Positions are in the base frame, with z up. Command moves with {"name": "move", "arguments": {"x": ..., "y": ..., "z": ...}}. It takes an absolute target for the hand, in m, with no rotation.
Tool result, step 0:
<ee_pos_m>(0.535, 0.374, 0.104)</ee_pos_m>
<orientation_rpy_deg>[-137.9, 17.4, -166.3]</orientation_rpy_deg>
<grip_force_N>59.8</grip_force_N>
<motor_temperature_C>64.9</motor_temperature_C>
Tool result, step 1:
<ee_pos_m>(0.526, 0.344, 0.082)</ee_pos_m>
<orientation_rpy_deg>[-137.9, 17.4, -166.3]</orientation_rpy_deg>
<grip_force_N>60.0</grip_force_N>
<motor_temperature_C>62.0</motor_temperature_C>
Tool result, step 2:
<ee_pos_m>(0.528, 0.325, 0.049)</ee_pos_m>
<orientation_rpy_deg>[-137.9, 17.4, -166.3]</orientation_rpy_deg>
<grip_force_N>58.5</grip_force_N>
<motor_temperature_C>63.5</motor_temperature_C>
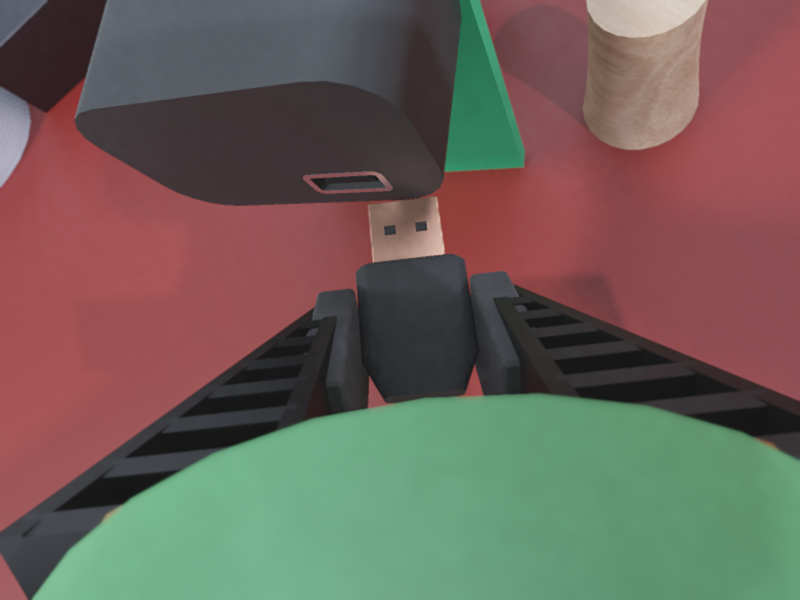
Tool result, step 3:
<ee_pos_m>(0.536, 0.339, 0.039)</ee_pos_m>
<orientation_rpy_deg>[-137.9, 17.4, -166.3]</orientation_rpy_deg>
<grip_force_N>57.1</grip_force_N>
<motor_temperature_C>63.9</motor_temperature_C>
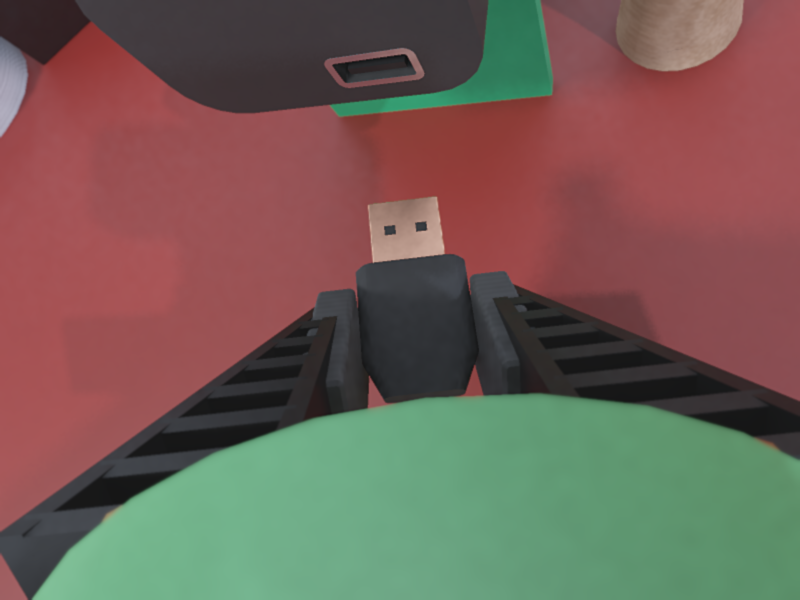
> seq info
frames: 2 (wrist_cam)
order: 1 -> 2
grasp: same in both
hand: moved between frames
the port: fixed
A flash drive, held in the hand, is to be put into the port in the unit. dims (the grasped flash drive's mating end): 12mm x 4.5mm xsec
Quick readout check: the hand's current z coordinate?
0.039
